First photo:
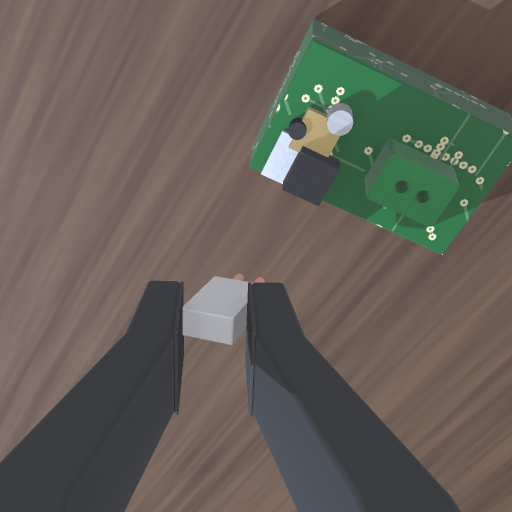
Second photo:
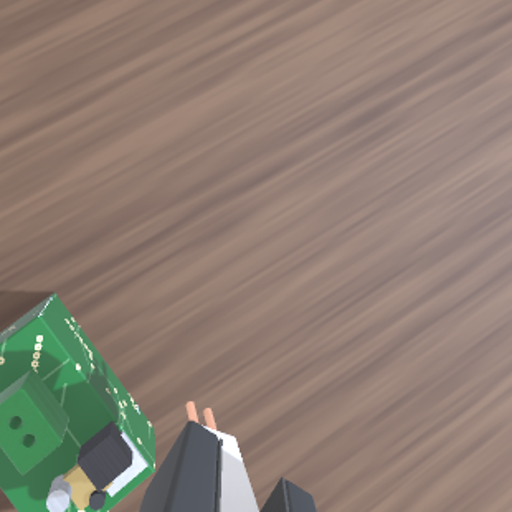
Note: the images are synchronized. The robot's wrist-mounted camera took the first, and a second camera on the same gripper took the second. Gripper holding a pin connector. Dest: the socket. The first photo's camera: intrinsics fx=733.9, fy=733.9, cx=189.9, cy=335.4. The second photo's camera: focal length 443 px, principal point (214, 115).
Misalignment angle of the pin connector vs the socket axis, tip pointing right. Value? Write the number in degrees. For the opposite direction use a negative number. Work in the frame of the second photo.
-9
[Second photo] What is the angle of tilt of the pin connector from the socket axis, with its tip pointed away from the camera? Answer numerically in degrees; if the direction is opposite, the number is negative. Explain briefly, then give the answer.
Tip at (198, 408)
20 mm back along its center line: (220, 491)
If it were straight, that would be at (209, 467)
The difference has a component of 26.5 px farther from the camera
At about 5.5 px/mm, that's 26.5 / 5.5 = 4.8 mm
Its tail end leans asin(4.8 / 20) = 14° that way, so its tip points closer to the camera
So: -14
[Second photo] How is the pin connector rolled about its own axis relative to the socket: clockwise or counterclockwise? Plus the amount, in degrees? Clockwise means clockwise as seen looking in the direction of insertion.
Counterclockwise, 23°
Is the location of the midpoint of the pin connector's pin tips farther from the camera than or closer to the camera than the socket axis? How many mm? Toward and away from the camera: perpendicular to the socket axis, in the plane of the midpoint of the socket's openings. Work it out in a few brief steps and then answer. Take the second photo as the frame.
The second photo: tip at (198, 408), socket at (21, 432)
The first photo: tip at (250, 279), socket at (412, 192)
Let g be the gap along the axis, d the offset away from the second photo's camera, and s the offset to the right in the second photo
s ≈ 39.7 mm
In the second photo it looks -15.7 mm out along the axis: 0.54 g + 0.81 d - 0.24 s = -15.7
In the first photo it looks 9.8 mm out along the axis: 0.42 g - 0.9 d + 0.04 s = 9.8
Solving: g = 1.3 mm, d = -8.5 mm
So: Closer, 8.5 mm
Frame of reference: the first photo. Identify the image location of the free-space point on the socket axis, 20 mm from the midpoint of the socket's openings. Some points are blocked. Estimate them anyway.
(422, 236)
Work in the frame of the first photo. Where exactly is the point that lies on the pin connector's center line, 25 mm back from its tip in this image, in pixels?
(212, 320)
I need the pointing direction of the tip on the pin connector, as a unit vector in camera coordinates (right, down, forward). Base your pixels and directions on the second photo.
[-0.25, -0.19, 0.95]
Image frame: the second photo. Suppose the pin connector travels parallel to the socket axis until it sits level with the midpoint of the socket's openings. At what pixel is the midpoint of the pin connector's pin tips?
(198, 405)
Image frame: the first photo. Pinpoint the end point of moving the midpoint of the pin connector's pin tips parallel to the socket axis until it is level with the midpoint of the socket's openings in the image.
(250, 277)
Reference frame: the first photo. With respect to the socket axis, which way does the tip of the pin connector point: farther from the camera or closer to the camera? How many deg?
Farther, 11°
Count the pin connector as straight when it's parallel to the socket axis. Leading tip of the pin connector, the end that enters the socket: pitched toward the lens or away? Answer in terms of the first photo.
Away
